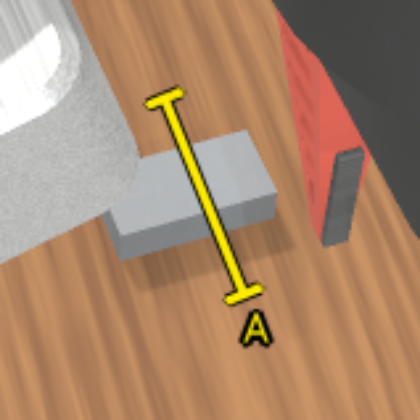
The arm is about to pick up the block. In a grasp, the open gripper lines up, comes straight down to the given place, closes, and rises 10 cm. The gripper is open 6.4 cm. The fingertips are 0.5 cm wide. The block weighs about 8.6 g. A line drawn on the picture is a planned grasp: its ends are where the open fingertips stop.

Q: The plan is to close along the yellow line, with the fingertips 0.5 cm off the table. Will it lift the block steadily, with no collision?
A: Yes
